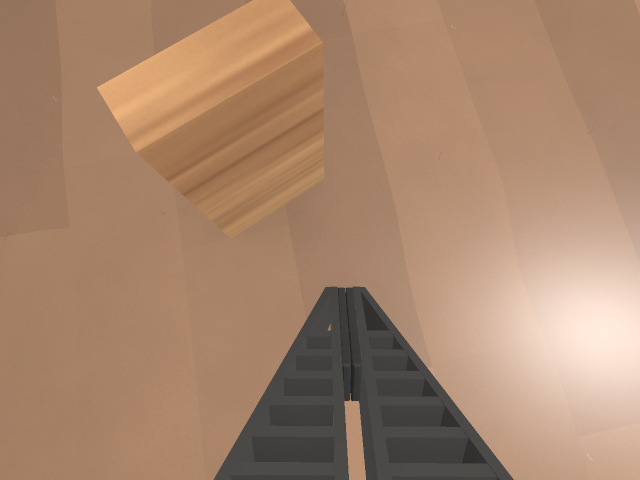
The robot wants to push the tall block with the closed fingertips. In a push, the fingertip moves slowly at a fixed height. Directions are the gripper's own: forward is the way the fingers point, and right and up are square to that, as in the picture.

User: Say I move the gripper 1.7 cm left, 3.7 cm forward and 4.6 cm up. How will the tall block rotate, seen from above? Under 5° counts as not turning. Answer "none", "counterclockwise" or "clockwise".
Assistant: counterclockwise

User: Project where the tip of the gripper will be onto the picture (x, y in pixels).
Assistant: (289, 120)

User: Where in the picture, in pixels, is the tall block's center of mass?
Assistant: (248, 148)

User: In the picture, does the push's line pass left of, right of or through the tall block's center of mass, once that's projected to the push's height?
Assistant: Right of it

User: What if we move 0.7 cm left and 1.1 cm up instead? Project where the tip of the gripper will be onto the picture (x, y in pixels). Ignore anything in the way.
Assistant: (319, 271)
